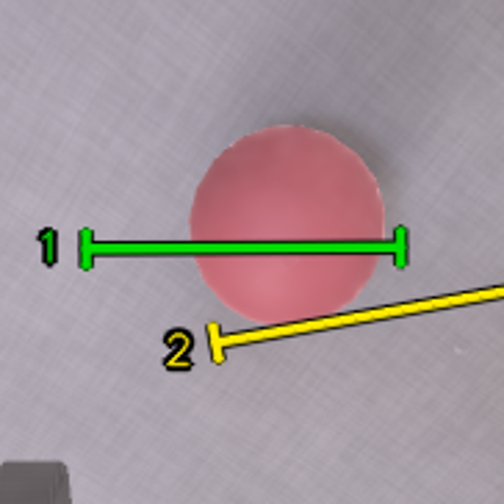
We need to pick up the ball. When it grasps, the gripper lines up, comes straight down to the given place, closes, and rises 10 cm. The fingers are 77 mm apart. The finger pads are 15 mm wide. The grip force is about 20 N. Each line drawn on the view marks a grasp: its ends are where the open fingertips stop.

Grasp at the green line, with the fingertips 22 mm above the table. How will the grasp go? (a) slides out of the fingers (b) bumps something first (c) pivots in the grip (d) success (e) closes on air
d
